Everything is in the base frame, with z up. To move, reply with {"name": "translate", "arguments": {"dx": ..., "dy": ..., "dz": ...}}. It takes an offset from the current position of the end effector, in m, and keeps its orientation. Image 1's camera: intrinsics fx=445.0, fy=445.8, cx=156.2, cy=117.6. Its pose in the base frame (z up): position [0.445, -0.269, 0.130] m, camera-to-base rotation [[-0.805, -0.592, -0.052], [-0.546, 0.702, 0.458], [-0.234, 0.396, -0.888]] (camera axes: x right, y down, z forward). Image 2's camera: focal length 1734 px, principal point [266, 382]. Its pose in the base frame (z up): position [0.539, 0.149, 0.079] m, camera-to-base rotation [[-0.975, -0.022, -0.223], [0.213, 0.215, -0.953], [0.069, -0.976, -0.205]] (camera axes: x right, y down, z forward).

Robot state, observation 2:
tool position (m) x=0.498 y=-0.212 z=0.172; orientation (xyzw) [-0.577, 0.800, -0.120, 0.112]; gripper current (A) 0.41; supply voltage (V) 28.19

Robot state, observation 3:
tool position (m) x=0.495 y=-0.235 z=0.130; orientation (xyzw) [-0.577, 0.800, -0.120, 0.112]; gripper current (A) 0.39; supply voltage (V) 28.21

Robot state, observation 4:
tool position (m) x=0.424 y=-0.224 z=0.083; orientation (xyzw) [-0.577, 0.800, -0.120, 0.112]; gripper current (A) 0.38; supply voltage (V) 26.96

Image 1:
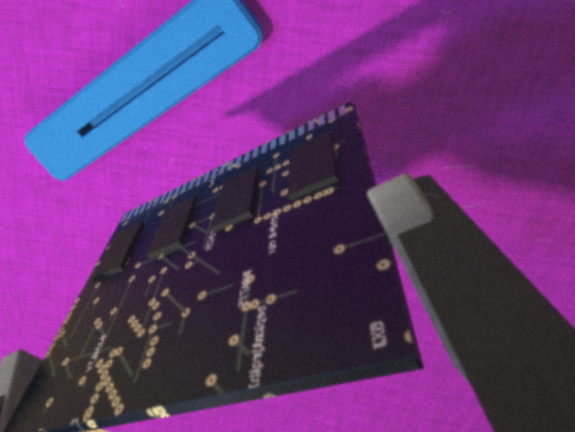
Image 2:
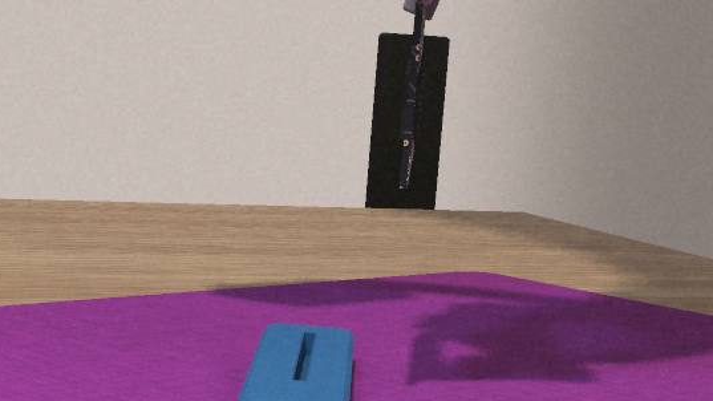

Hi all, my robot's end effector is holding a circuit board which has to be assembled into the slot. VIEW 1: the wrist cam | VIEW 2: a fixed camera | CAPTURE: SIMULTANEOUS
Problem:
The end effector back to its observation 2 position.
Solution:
{"name": "translate", "arguments": {"dx": 0.074, "dy": 0.012, "dz": 0.089}}
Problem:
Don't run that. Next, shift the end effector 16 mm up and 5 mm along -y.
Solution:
{"name": "translate", "arguments": {"dx": 0.000, "dy": -0.005, "dz": 0.016}}
